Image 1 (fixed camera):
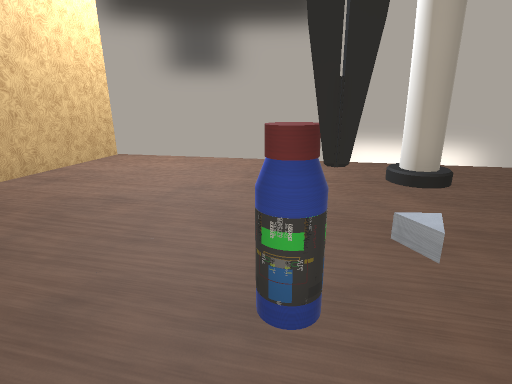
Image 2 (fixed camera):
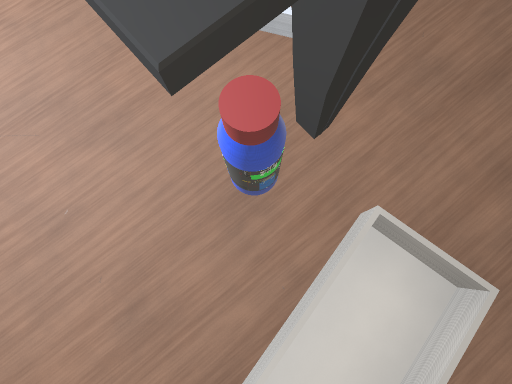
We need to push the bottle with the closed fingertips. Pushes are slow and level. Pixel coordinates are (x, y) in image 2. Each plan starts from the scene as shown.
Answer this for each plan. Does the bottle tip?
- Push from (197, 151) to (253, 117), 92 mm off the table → Yes
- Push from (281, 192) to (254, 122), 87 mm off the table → Yes
